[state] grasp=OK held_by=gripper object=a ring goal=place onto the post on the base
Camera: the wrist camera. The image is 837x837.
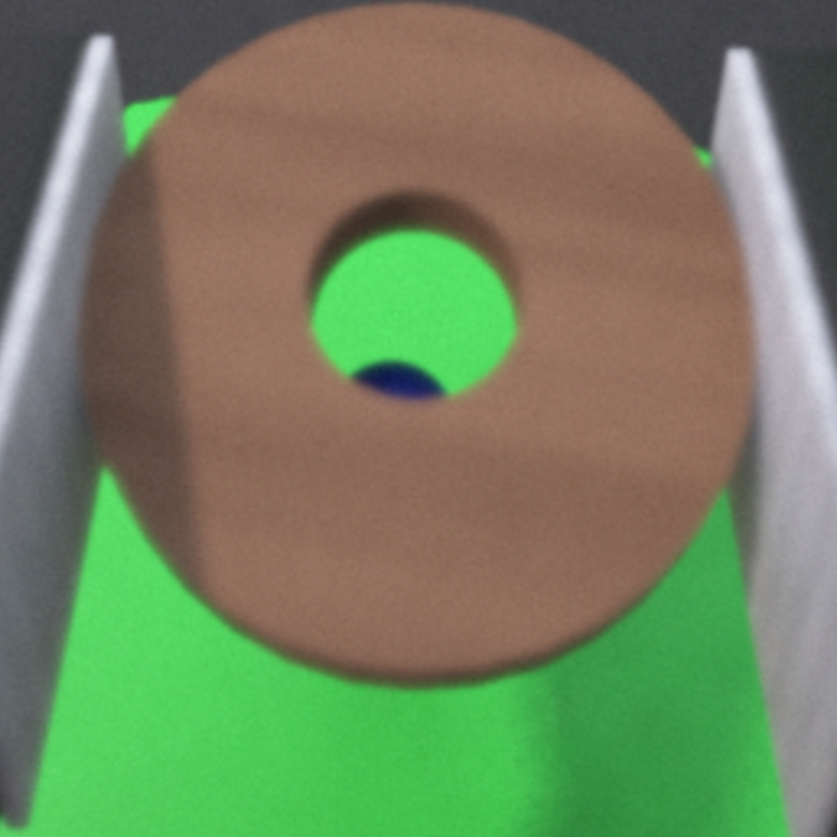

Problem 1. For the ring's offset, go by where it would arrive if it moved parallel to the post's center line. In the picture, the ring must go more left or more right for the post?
More left
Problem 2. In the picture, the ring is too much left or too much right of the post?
Too much right
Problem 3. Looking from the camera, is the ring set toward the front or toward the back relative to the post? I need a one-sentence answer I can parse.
It is set toward the back.
